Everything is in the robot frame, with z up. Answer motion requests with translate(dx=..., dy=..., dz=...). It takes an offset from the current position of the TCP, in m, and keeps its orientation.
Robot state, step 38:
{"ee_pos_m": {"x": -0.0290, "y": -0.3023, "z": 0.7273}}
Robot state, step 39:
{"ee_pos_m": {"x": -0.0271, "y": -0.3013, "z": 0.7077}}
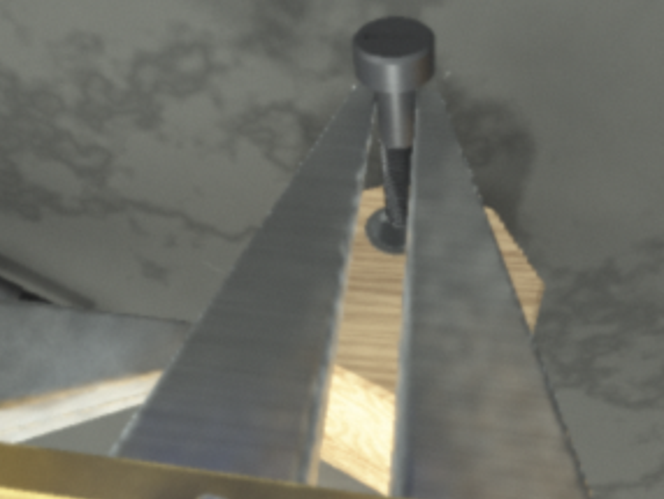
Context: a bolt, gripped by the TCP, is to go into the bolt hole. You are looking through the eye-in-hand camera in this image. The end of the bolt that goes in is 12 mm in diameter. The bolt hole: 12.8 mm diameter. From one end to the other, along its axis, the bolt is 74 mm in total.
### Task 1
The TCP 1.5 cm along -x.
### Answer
translate(dx=-0.0150, dy=0.0000, dz=0.0000)
